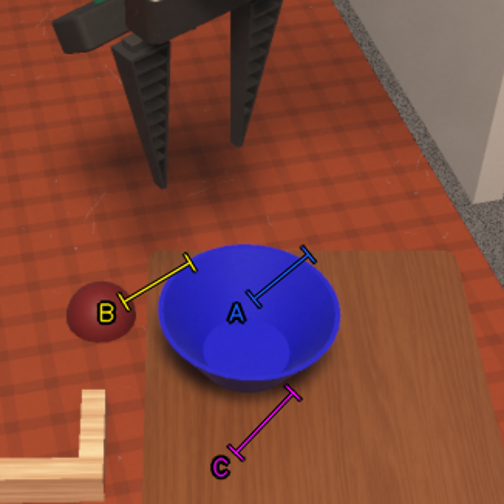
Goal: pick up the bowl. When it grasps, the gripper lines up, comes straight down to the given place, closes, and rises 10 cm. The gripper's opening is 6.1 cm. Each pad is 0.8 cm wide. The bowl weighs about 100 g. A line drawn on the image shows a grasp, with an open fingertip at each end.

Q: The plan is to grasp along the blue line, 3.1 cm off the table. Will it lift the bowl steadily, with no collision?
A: No
